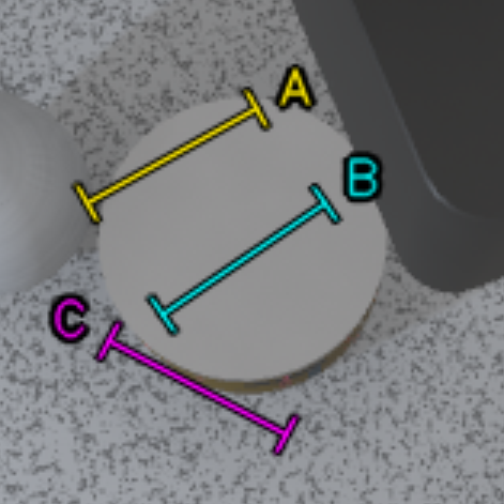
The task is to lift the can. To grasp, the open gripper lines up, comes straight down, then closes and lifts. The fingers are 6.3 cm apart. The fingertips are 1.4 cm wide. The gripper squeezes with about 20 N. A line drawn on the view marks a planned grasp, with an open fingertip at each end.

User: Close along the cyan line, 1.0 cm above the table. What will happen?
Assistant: A finger hits the can on the way in.
